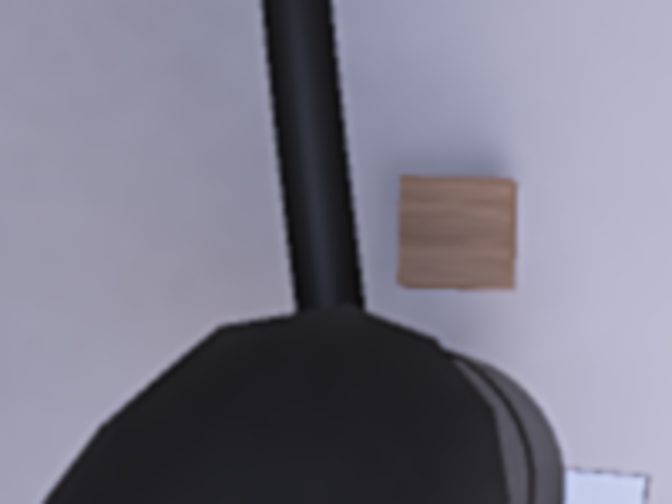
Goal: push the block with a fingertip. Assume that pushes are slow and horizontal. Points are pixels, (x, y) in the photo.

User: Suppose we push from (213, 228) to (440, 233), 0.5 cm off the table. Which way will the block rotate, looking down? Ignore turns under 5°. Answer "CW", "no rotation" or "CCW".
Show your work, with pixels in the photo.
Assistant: In the photo, it goes mostly right.
The center of mass is at (458, 233).
The push's line passes through the center of mass.
Pushing right, through the center of mass, slides it with almost no turn.
Answer: no rotation
